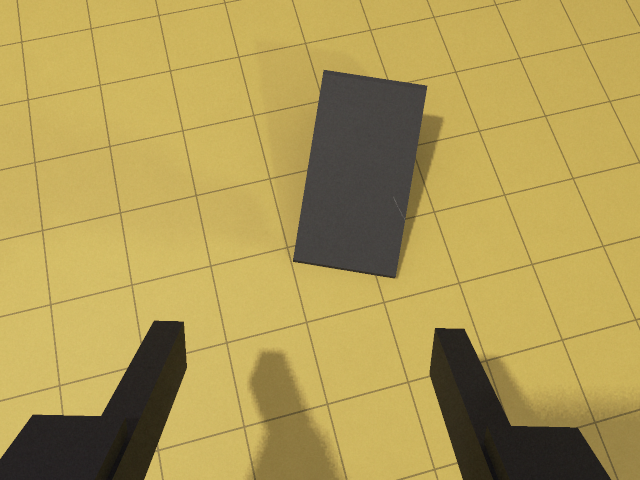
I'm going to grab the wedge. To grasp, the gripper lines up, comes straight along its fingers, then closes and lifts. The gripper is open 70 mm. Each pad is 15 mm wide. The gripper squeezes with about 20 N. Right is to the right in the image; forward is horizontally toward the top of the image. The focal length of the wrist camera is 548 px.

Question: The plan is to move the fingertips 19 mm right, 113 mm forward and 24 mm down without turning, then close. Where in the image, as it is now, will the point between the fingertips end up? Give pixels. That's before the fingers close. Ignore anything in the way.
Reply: [358, 63]

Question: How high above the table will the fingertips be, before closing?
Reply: 34 mm

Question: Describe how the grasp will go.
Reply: The fingers miss it, and close on air.

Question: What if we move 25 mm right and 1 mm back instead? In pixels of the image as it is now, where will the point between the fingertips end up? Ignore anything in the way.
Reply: [397, 350]
